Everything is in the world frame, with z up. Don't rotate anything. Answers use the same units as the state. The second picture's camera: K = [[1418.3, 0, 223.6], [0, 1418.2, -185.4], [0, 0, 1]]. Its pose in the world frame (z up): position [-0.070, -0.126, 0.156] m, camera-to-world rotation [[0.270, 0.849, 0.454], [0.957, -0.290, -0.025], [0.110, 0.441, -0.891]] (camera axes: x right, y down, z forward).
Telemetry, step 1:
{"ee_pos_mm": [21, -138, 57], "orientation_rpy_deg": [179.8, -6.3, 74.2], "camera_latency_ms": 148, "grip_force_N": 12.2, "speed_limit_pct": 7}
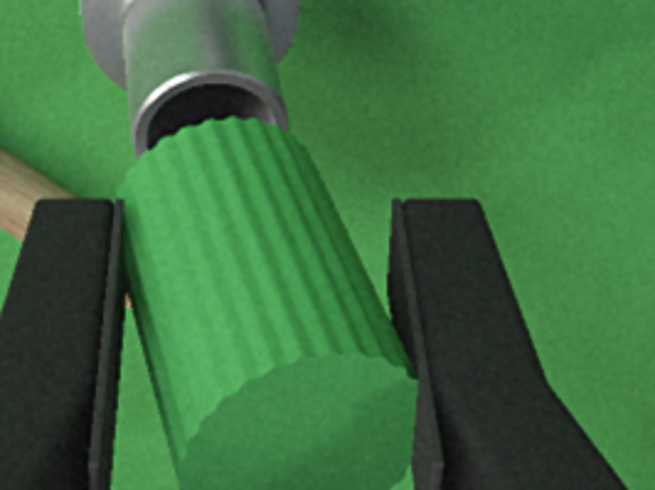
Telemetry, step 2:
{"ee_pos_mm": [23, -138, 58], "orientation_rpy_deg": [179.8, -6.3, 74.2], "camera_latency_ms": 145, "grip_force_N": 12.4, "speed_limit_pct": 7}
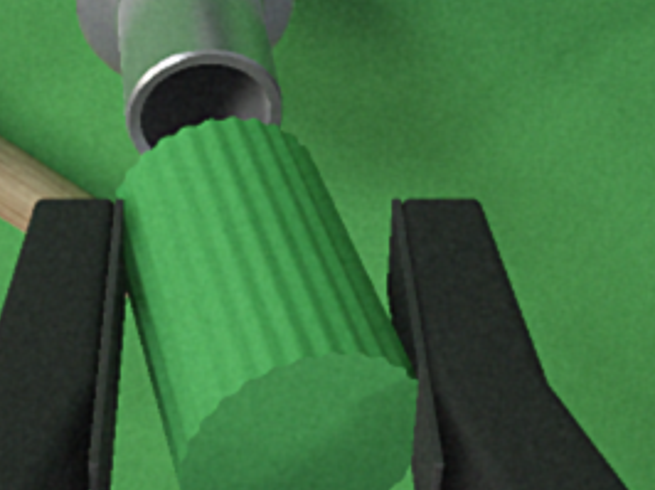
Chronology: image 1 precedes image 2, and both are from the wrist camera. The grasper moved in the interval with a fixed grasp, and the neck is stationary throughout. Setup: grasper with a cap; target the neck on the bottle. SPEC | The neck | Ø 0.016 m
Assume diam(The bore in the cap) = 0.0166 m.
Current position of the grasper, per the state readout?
[23, -138, 58]
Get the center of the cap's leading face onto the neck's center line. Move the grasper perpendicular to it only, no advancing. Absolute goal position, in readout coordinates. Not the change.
[20, -137, 58]
